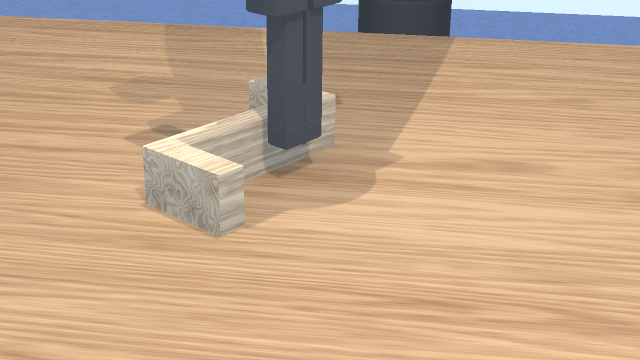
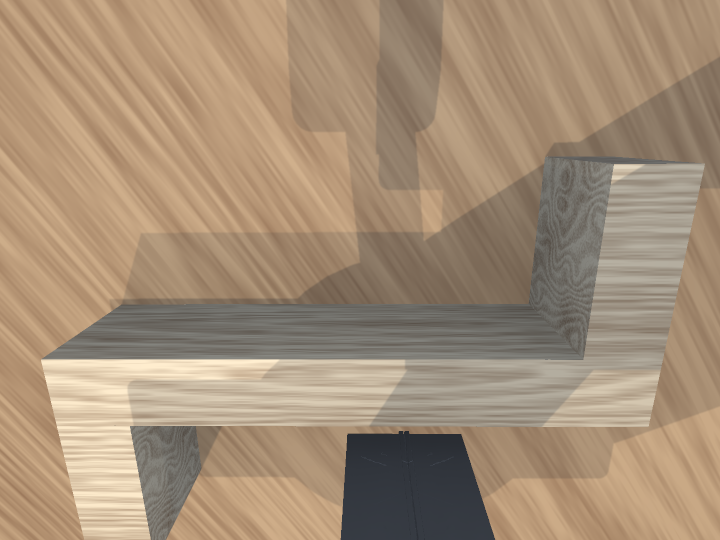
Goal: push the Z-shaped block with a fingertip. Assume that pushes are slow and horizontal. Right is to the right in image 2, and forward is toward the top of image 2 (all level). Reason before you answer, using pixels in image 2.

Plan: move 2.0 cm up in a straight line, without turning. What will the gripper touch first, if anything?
Path of the gripper's tip: [403, 453] to [410, 516]
Height above the table: 2.2 cm to 4.2 cm
Nothing is in the way.
Answer: Nothing
